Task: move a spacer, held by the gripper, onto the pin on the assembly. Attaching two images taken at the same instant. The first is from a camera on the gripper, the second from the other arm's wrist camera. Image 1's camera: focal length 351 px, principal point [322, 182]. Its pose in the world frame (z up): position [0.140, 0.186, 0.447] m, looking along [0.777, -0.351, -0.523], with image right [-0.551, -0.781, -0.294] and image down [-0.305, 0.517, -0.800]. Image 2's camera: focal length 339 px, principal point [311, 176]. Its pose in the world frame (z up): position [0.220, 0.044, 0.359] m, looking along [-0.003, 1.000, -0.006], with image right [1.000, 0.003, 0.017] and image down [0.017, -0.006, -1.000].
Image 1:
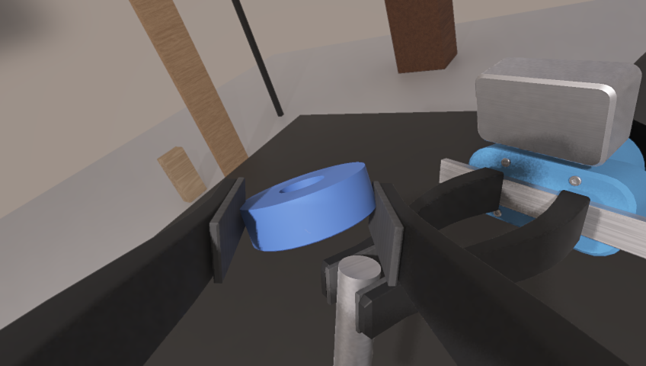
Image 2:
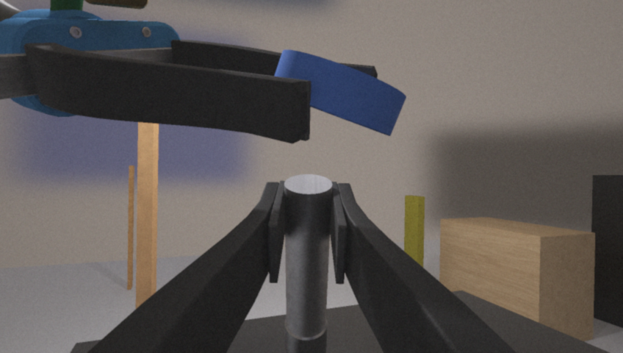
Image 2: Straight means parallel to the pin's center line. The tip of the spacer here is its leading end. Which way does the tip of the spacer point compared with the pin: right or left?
Left

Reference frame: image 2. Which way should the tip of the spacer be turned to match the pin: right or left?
Right

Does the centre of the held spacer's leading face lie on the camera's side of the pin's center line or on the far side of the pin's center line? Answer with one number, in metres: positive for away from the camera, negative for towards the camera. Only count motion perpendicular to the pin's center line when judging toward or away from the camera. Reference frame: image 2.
0.015

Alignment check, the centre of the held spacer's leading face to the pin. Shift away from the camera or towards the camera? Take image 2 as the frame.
towards

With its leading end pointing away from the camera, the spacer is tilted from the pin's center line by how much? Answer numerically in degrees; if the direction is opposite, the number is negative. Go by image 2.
-12.2

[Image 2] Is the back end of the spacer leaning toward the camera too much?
No
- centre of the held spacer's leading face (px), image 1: [314, 221]
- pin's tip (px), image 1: [359, 266]
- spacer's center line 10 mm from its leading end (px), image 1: [304, 192]
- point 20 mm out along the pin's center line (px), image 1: [363, 214]
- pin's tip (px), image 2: [308, 183]
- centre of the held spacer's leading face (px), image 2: [329, 113]
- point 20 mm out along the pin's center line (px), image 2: [309, 119]
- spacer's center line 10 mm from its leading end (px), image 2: [340, 84]
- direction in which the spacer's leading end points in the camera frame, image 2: [-0.35, 0.92, 0.18]
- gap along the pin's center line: 0.018 m
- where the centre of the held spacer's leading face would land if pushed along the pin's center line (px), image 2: [327, 166]
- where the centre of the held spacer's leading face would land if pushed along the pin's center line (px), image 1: [313, 270]

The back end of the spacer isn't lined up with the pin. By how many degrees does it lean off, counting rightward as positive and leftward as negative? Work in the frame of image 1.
-20.6°

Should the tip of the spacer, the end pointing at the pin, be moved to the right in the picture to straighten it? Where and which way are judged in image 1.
No
